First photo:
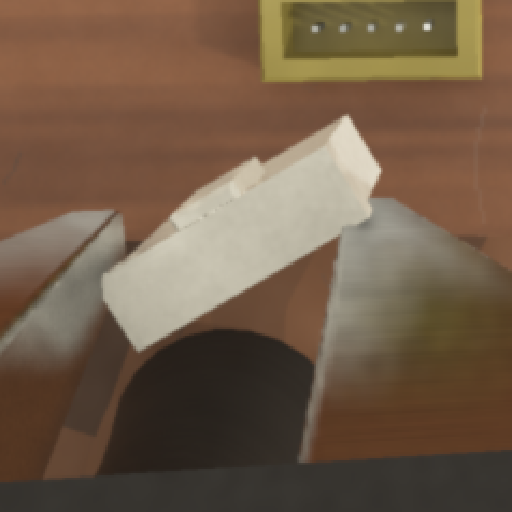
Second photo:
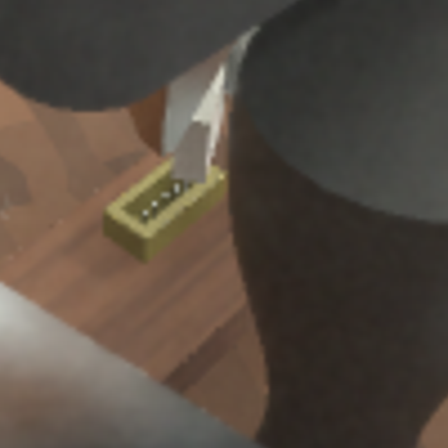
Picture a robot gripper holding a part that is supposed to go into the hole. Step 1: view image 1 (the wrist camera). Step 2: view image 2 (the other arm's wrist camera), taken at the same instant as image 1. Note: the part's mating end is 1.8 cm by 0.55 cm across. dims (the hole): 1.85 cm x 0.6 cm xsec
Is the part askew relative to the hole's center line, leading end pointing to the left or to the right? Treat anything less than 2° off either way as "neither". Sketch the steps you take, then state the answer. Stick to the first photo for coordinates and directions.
Leading end at (273, 195)
10 mm back along its center line: (245, 230)
If it were straight, that would be at (246, 230)
The difference has a component of 0.3 px to the left
At about 13.25 px/mm, that's 0.3 / 13.25 = 0.0 mm
Its rear end leans asin(0.0 / 10) = 0° that way
Answer: neither

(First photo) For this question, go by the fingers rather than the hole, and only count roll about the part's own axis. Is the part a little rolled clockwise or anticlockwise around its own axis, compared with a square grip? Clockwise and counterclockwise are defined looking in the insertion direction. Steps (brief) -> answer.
Across its leading end, its midline runs from (256, 167) to (290, 222)
Square in the fingers, that would run from (272, 163) to (275, 226)
So it's rolled about 29° anticlockwise
Answer: Anticlockwise

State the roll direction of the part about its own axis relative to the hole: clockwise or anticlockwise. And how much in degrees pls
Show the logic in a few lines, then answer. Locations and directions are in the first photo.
Across its leading end, its midline runs from (256, 167) to (290, 222)
Matched to the hole, that would run from (272, 163) to (274, 226)
So it's rolled about 30° anticlockwise
Answer: Anticlockwise, 30°

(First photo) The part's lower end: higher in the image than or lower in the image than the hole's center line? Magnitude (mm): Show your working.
Leading end at (273, 195), hole at (369, 29)
Gap along the axis ≈ 23.9 mm
Pushed straight in, it lands at (320, 135)
Its miss has a component of 106.2 px toward the bottom of the picture
Scale that way ≈ 9.32 px/mm
Offset = 106.2 / 9.32 = 11.4 mm
Answer: Lower, 11.4 mm
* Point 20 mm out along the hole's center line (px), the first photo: (341, 55)
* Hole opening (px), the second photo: (165, 190)
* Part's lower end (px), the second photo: (198, 144)
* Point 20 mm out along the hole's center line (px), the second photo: (169, 113)
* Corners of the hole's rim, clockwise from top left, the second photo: (120, 209), (185, 157), (209, 173), (144, 225)
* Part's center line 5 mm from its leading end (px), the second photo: (199, 123)
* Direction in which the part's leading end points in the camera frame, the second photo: [-0.01, 0.74, 0.67]
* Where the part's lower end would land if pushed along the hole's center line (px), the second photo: (191, 238)
